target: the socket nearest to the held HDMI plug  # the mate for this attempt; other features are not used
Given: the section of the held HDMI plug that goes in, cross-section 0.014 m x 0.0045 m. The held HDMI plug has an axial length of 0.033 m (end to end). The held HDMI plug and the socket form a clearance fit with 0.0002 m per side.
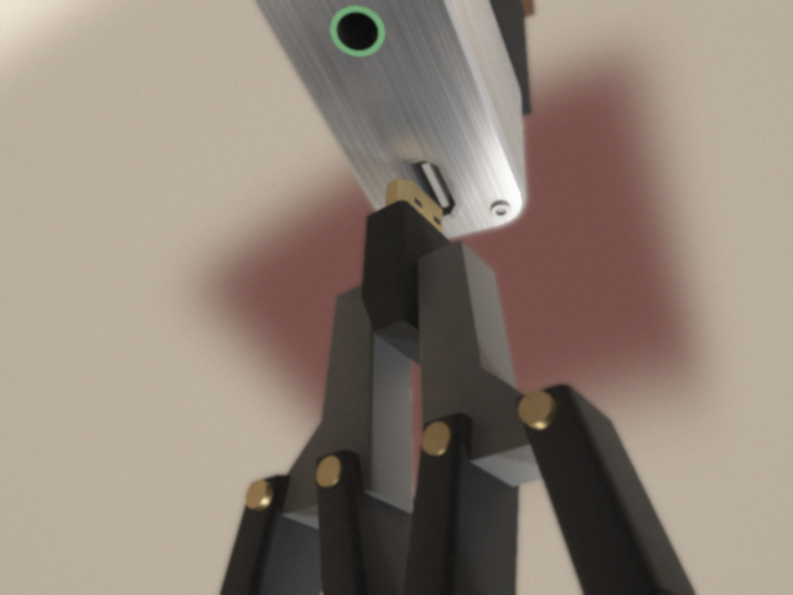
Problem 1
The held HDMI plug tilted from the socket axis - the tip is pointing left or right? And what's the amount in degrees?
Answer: 3° left
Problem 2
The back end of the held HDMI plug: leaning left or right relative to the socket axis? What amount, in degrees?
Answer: 3° right
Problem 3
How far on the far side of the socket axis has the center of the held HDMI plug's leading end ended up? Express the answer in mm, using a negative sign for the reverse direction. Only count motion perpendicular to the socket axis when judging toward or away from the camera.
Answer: +1.0
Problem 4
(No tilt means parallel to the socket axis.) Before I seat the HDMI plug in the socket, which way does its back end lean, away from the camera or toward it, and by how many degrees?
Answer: Away from the camera, by 6 degrees.
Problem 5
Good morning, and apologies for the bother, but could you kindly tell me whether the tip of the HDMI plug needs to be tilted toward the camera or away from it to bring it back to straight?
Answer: Away
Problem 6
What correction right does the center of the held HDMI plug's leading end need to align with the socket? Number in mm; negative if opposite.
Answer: +3.1
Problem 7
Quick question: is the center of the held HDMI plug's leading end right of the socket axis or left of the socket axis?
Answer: Left
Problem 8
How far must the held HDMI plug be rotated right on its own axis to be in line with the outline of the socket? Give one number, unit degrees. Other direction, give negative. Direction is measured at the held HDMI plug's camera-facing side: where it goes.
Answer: +13
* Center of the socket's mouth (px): [435, 188]
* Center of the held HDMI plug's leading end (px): [418, 199]
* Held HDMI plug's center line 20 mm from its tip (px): [416, 284]
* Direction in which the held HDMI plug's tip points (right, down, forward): [0.03, -0.82, 0.57]
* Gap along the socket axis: 2.3 mm
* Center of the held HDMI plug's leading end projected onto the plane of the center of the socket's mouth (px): [418, 191]
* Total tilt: 7°
